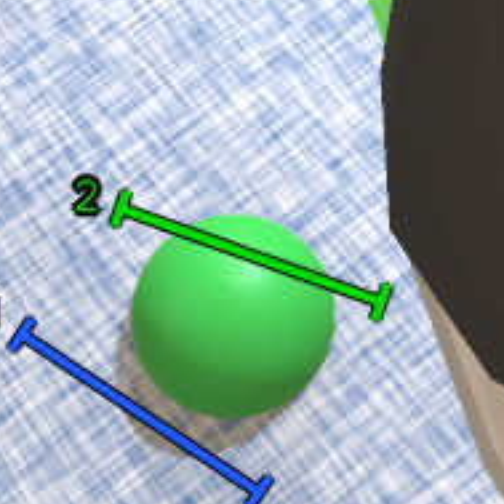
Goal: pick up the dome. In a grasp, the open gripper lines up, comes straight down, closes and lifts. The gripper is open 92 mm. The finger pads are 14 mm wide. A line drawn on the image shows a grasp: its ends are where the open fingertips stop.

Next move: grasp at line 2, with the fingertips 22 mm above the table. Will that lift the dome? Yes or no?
No
